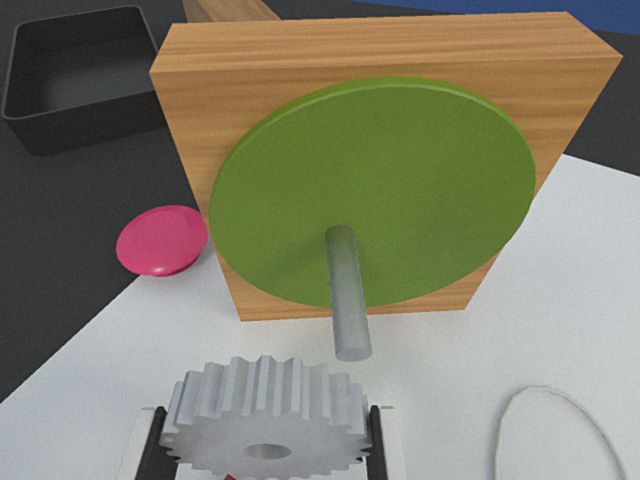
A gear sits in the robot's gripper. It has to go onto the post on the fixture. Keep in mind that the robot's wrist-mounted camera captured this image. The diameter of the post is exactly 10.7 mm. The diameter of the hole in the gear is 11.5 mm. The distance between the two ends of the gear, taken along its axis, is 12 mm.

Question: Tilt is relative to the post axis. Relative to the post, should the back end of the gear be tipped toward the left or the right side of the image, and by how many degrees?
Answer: Toward the right side, 2.7 degrees
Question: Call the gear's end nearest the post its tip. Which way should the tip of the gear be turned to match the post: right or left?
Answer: Left
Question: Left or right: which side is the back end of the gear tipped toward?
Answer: Left
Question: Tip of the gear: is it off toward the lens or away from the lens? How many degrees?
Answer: Away from the lens, 7.4°
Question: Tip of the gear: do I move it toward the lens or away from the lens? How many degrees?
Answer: Toward the lens, 7.4°
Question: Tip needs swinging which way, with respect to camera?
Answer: Toward the camera.
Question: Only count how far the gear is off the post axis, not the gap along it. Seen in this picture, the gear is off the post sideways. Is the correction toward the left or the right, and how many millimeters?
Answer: Toward the right, 23 mm
